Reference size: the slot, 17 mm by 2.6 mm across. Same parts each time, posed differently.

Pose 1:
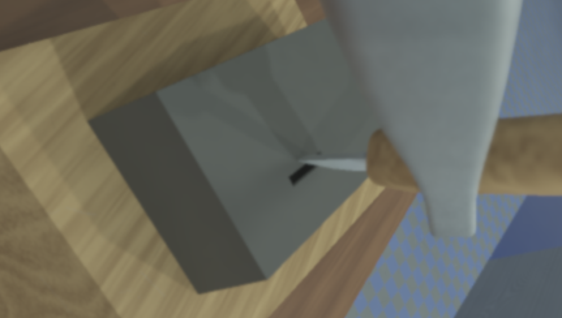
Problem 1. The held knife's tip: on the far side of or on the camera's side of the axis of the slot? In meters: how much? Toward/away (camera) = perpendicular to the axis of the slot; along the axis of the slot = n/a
0.0021 m to the far side

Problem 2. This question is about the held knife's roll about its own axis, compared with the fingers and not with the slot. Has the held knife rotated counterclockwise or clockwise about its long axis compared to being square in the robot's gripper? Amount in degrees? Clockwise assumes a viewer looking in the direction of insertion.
12° counterclockwise

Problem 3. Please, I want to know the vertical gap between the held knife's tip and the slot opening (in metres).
0.0016

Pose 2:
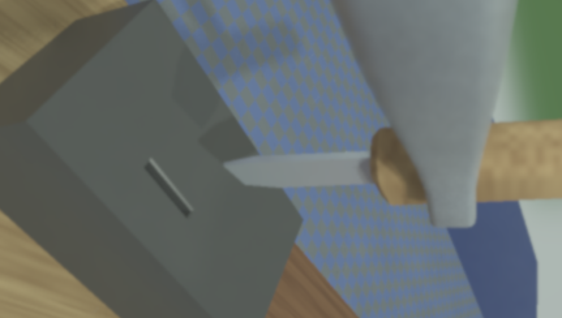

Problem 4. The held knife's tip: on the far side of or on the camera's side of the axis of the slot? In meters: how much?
0.0015 m to the far side

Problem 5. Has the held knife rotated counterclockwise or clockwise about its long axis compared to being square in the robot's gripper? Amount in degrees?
6° counterclockwise

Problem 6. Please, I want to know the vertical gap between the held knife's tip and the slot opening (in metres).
0.0171

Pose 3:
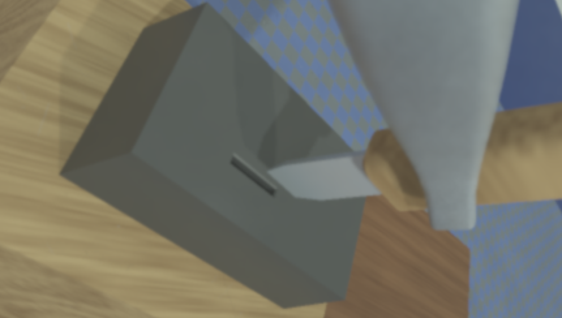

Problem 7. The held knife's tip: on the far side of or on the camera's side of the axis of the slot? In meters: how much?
0.0006 m to the far side

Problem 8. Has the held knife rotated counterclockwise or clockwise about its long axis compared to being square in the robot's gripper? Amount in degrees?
12° clockwise

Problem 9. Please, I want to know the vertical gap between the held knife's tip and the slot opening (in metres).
0.0077

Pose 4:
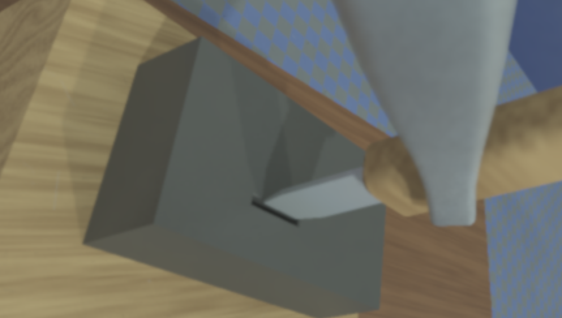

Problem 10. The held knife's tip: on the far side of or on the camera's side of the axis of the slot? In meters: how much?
0.0000 m

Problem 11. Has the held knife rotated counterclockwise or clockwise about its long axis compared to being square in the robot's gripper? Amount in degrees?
0°

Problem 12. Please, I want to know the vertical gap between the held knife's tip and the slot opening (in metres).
0.0013

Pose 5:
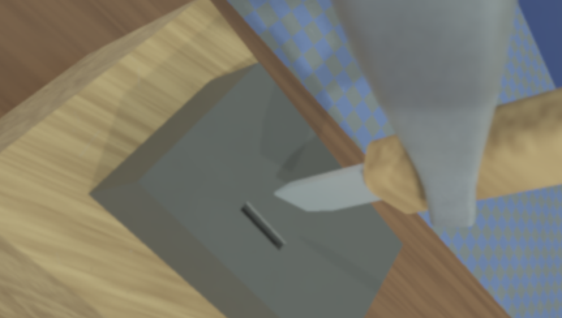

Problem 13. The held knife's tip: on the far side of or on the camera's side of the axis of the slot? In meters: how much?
0.0014 m to the far side

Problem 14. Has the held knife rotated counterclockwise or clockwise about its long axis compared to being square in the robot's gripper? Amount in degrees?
2° clockwise

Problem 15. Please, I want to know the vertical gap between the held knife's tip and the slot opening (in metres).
0.0115

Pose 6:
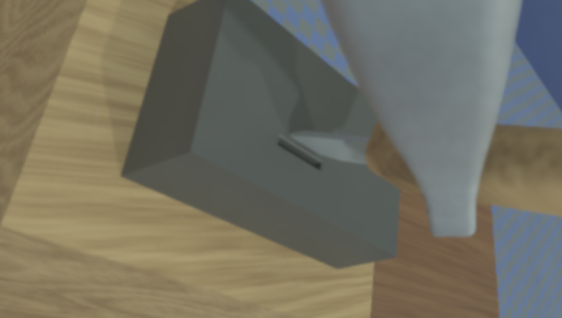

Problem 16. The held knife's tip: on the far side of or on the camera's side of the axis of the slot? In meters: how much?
0.0023 m to the far side

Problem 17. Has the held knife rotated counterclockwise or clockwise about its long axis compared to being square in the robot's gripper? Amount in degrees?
0°

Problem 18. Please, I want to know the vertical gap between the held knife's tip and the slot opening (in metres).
0.0005

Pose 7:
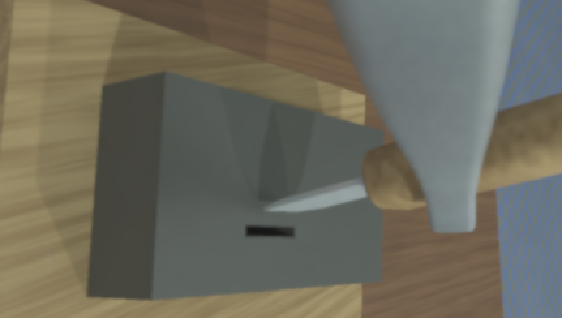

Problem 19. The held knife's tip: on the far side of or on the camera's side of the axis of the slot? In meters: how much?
0.0007 m to the far side

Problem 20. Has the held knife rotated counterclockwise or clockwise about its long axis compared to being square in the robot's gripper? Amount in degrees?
19° counterclockwise

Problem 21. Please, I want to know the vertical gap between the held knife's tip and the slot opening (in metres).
0.0024

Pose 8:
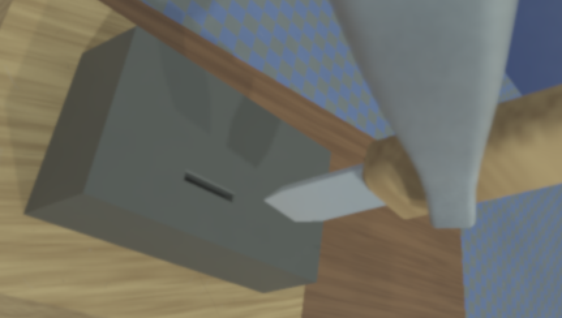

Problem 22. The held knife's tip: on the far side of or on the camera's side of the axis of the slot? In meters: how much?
0.0047 m to the camera's side

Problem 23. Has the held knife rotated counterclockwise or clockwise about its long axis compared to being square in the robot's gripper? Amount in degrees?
8° clockwise

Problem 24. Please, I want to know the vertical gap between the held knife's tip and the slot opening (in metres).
0.0267
